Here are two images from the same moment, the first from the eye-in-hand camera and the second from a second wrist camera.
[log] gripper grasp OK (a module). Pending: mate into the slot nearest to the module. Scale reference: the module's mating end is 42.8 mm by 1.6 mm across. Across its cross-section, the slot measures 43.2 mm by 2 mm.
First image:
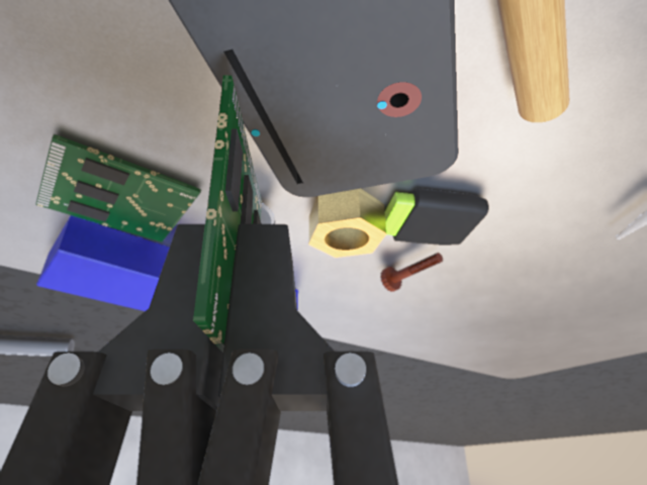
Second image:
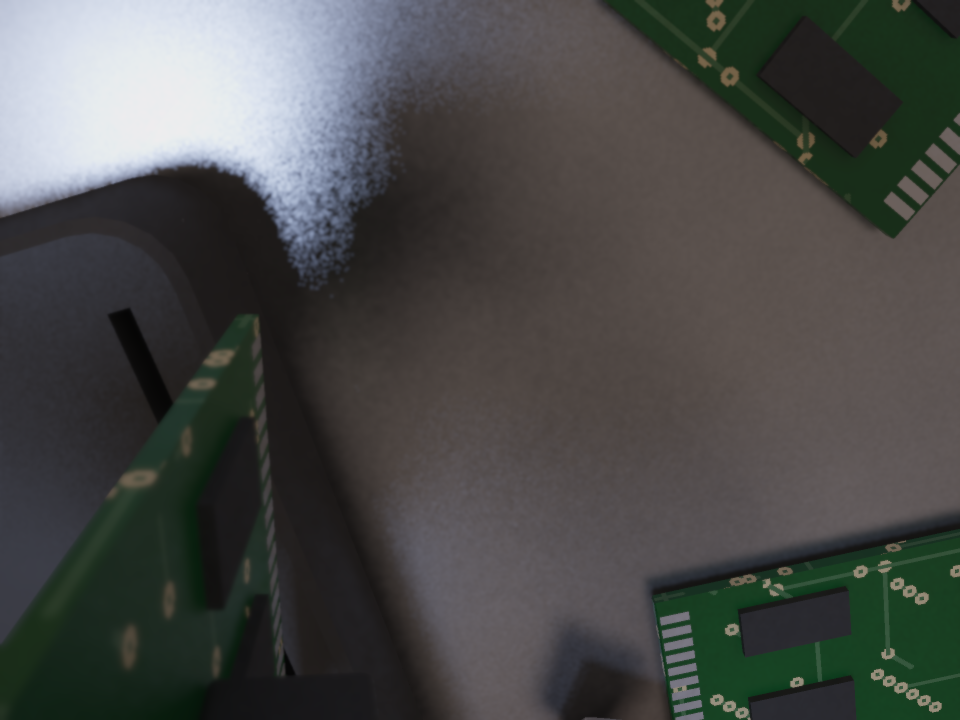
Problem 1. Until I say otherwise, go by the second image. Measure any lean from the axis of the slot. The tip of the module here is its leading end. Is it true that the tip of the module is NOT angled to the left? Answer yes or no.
yes
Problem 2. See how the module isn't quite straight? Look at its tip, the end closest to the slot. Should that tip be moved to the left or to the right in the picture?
Left
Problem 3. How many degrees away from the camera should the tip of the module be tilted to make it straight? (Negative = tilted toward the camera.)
-3°
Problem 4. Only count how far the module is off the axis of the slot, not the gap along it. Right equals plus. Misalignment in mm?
4.8 mm
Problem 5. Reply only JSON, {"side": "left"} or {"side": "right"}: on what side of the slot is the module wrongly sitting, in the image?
{"side": "right"}
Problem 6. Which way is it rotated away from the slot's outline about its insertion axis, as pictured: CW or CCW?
CW
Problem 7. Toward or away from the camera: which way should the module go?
Away from the camera
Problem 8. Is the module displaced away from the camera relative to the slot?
No
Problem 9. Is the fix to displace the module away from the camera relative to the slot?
Yes
